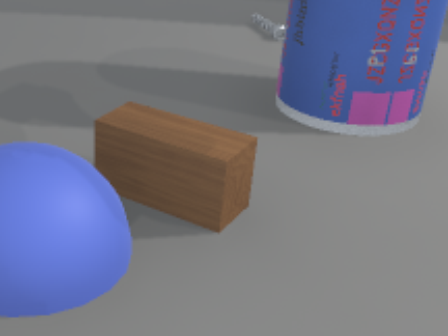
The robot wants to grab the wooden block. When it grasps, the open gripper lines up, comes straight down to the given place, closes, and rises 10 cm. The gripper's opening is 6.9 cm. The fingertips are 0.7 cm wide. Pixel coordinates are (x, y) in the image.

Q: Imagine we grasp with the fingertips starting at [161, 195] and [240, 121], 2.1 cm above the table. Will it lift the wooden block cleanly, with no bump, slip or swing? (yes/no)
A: yes
